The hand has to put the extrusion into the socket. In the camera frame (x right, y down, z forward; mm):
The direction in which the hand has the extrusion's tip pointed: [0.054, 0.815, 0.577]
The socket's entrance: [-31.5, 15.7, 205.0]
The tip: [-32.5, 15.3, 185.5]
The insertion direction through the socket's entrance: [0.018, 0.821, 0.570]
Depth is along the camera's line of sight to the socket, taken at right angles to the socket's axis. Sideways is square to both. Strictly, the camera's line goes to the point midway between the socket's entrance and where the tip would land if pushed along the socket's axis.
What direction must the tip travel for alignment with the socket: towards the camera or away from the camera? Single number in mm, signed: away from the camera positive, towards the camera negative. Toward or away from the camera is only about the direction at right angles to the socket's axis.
15.3
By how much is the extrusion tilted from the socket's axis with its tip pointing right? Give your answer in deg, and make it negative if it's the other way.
2
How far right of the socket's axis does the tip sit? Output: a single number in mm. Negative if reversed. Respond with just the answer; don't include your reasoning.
-4.3
